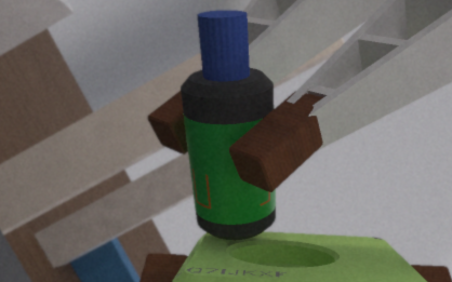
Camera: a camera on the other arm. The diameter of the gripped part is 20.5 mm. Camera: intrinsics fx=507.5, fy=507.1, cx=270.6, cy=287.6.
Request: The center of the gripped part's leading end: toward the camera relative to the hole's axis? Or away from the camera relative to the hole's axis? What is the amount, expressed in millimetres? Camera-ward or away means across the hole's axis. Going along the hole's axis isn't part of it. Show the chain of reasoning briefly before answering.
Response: Leading end at [236, 223], hole at [282, 252]
Gap along the axis ≈ 3.7 mm
Pushed straight in, it lands at [236, 237]
Its miss has a component of 12.2 px away from the camera
Scale that way ≈ 0.88 px/mm
Offset = 12.2 / 0.88 = 13.9 mm
=> Away, 13.9 mm
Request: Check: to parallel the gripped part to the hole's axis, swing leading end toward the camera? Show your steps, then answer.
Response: If it were straight, the gripped part would be seen about 79° from end-on
It's seen about 61° from end-on
Its tail end leans 79 - 61 = 18° toward the camera, so its leading end points away from the camera
=> Yes
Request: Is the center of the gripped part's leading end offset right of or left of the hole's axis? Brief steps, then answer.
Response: Leading end at [236, 223], hole at [282, 252]
Gap along the axis ≈ 3.7 mm
Pushed straight in, it lands at [236, 237]
Its miss has a component of 46.9 px left
Scale that way ≈ 3.98 px/mm
Offset = 46.9 / 3.98 = 11.8 mm
=> Left
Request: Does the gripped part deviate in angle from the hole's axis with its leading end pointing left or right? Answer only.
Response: Right
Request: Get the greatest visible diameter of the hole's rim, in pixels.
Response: 105 px
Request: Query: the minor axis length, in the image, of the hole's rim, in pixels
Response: 24 px
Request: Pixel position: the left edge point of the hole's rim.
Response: [230, 249]
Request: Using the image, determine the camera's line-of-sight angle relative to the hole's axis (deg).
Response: 77°
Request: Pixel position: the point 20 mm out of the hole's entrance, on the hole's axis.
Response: [288, 166]
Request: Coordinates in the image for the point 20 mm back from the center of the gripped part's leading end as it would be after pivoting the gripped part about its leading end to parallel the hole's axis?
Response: [239, 144]
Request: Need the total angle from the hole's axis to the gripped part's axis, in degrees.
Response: 19°
